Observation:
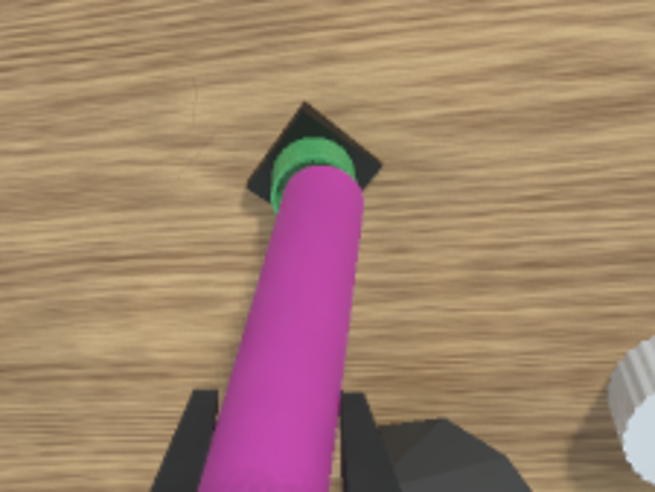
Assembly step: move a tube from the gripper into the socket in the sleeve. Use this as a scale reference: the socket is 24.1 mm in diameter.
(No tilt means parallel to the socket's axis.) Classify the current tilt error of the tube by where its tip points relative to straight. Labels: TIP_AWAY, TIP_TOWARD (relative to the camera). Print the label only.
TIP_TOWARD
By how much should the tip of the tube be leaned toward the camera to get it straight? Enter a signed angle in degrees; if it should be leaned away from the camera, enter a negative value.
-2°
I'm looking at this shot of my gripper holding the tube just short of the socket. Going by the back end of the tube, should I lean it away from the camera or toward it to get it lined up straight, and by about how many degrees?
Toward the camera, 2°
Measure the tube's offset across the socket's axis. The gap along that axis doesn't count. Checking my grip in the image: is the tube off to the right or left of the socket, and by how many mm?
Right, 2.5 mm
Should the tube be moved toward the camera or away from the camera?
away from the camera
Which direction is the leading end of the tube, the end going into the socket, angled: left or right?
right
